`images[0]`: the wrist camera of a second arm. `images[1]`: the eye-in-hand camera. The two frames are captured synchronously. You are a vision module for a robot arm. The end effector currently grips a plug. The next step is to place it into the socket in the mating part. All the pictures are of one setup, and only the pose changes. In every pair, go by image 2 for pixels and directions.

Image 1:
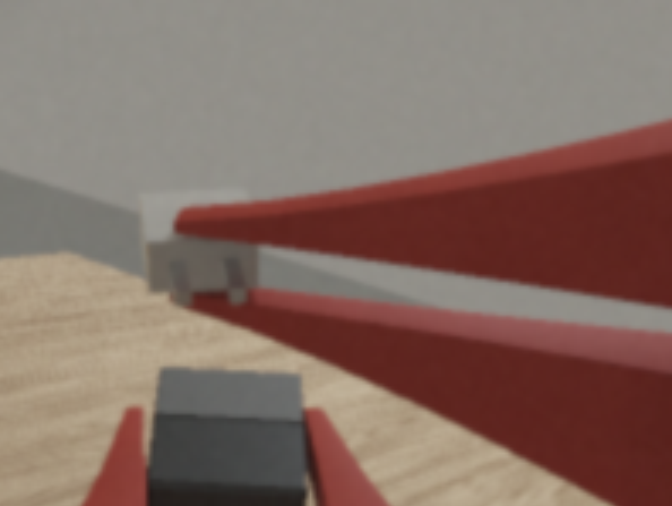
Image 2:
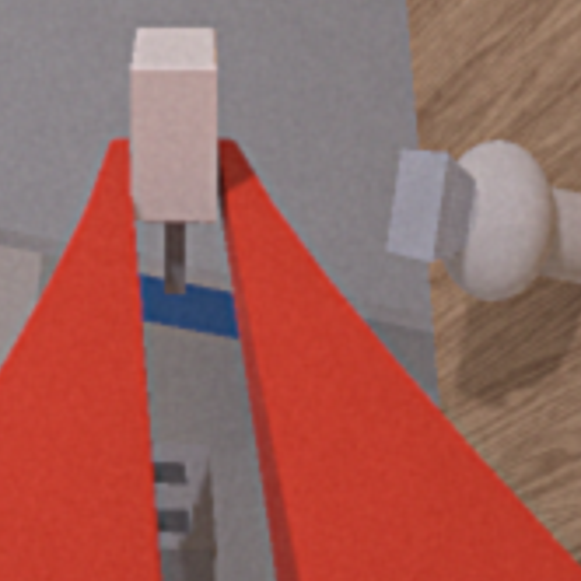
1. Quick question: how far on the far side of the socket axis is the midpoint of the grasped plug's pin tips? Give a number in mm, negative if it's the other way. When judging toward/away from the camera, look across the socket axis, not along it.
3.2
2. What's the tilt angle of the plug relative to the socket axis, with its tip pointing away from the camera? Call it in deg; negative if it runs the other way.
-8
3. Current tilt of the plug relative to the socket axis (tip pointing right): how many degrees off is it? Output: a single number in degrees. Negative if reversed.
1
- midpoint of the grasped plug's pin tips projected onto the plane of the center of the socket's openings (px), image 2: (170, 474)

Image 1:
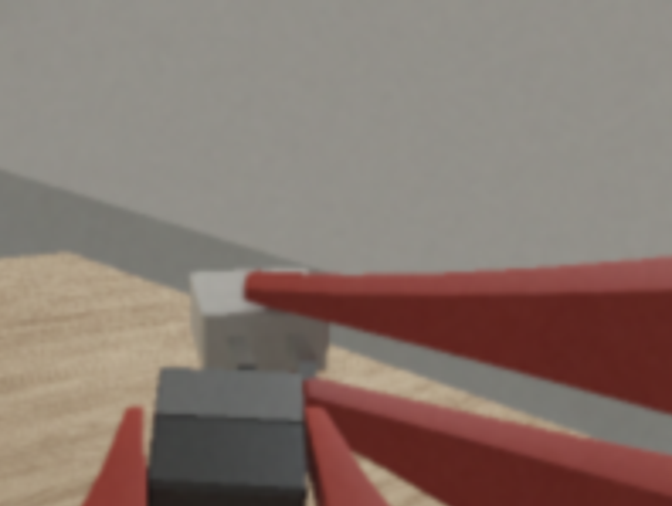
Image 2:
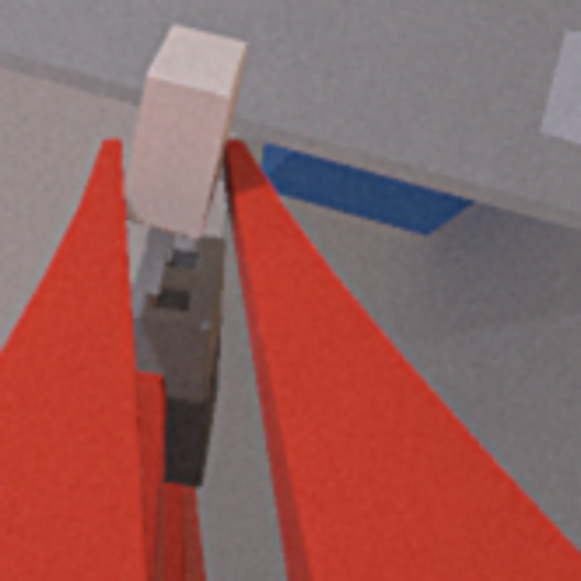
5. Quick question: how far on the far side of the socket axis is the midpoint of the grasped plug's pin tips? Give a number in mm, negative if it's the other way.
-5.7
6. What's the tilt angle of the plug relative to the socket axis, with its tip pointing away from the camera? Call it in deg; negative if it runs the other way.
-7
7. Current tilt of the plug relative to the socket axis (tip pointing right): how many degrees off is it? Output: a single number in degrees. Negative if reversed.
-9
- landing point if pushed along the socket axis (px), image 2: (154, 304)
